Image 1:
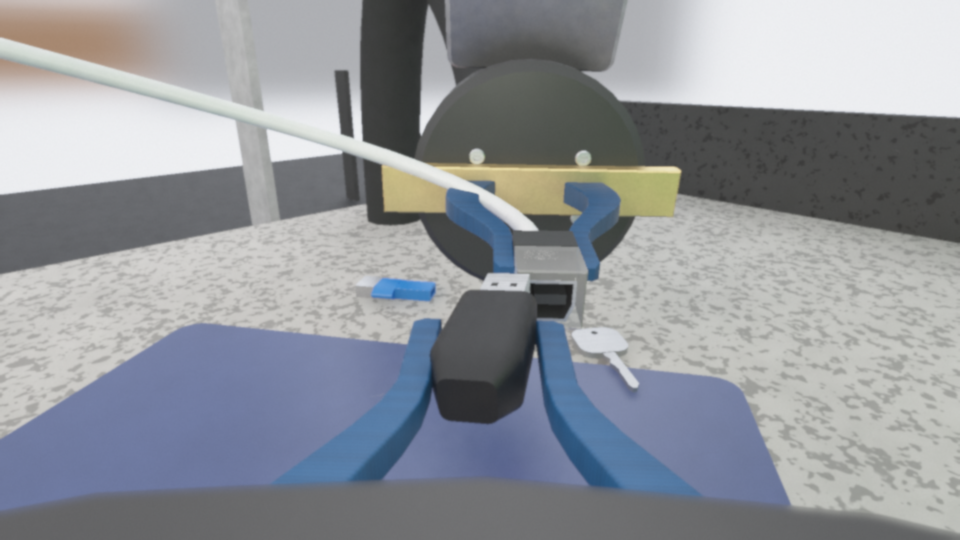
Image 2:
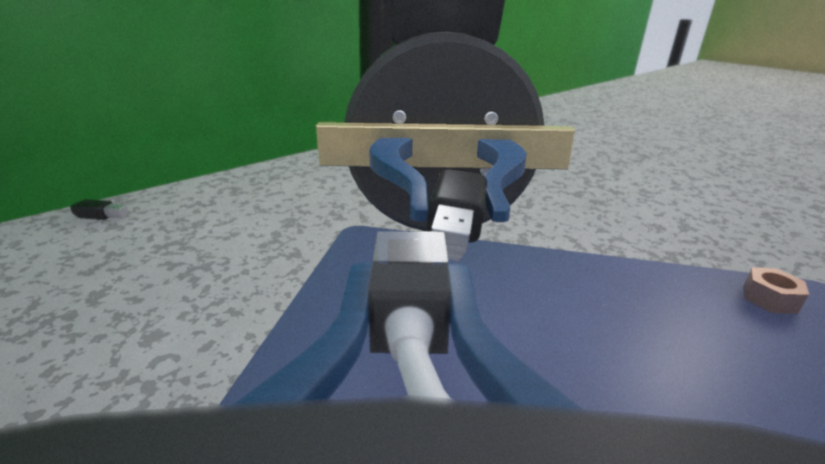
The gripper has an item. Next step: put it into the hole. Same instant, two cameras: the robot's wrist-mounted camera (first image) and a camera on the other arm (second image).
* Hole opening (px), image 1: (550, 301)
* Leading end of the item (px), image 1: (509, 290)
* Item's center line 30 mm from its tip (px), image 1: (478, 372)
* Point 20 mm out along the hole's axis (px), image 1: (562, 357)
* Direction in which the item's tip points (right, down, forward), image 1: [0.20, -0.36, 0.91]
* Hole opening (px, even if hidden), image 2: (410, 258)
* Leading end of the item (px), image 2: (448, 245)
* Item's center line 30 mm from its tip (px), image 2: (460, 192)
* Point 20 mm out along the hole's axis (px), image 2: (410, 220)
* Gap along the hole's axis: 1 mm
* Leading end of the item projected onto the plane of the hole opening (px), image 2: (449, 248)
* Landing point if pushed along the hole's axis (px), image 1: (509, 288)
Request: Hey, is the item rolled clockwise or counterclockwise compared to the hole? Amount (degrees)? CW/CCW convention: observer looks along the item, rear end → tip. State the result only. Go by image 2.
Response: Counterclockwise, 4.2°
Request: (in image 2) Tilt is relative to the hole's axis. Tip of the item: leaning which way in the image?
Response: Left
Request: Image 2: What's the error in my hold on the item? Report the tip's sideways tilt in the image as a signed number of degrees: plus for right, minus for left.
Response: -10.3°
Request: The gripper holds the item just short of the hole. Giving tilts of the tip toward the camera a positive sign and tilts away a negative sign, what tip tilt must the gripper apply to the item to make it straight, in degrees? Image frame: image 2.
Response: +1.8°
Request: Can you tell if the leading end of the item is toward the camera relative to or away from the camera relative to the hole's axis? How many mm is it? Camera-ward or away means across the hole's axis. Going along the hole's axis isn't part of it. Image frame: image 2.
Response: Toward, 2 mm
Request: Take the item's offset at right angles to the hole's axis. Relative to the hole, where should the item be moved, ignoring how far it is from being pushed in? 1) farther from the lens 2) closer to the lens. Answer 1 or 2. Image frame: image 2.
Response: 1
